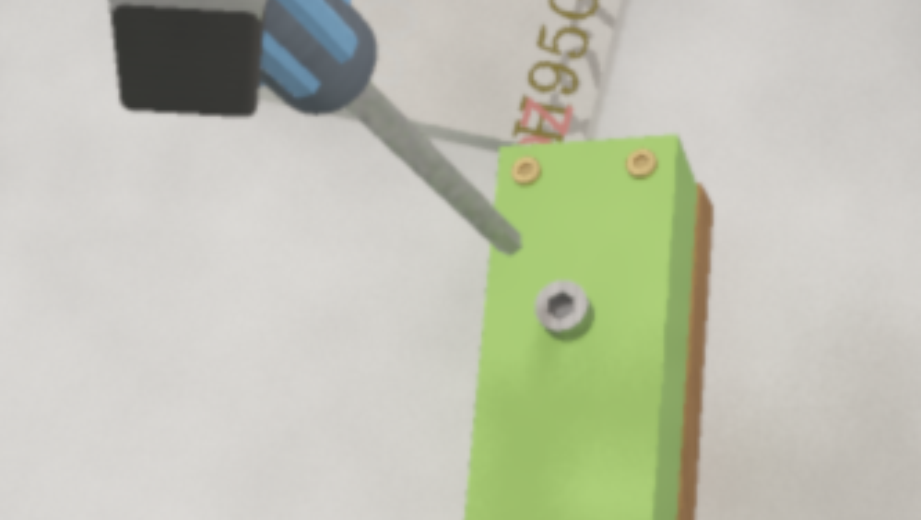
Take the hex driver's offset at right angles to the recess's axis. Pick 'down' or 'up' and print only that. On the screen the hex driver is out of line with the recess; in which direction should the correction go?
down

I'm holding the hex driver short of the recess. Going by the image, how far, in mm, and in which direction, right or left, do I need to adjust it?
2 mm, right

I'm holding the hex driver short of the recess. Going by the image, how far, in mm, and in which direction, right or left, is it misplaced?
2 mm, left

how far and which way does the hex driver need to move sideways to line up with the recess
2 mm right

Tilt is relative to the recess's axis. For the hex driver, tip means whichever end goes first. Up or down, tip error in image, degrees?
Up 7°

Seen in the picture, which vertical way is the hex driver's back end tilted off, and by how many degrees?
Down, 7°

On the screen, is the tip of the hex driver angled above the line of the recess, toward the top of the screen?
Yes
